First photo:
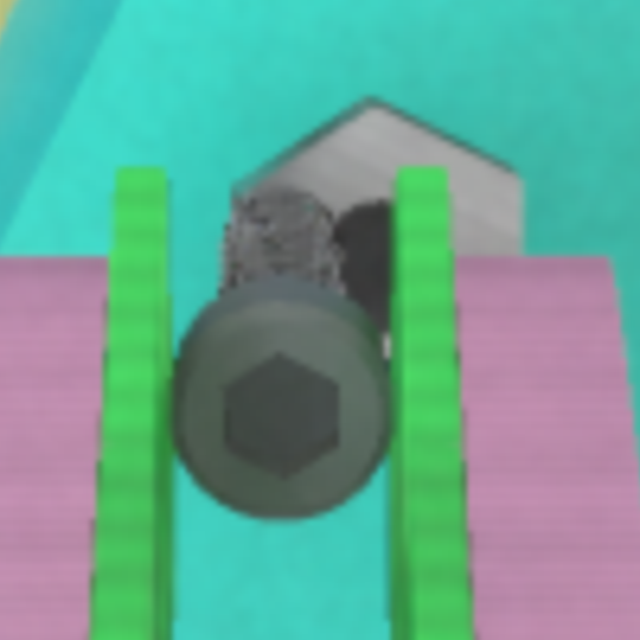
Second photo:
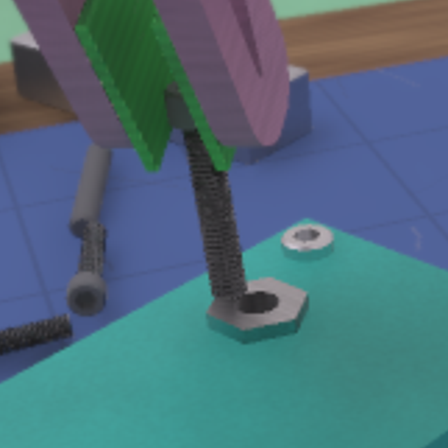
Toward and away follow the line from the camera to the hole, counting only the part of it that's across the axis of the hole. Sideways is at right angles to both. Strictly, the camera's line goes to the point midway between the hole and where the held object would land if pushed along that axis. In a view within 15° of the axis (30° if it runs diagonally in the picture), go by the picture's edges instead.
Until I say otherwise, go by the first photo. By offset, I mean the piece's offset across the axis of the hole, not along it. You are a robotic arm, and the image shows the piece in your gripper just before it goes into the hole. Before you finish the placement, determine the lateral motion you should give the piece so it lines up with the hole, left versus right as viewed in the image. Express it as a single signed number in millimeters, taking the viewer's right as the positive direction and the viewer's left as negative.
+2.8 mm

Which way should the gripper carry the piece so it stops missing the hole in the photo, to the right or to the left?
It should carry it to the right.

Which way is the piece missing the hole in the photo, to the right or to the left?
It's missing it to the left.

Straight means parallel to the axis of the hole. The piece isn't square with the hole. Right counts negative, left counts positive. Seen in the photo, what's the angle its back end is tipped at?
4°

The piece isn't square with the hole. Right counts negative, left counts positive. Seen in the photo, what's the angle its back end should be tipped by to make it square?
-4°

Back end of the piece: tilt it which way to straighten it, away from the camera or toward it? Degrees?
Away from the camera, 4°

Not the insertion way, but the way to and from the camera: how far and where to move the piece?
2.3 mm farther from the camera

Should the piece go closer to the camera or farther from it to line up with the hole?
Farther
